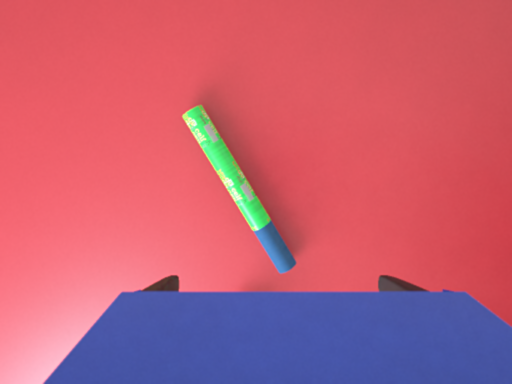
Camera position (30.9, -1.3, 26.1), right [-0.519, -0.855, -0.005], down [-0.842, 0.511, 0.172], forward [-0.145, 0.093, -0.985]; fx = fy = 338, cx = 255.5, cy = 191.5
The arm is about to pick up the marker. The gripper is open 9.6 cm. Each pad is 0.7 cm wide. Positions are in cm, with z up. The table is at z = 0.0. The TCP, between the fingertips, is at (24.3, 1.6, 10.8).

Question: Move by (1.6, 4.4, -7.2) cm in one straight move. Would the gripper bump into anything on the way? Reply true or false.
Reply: false
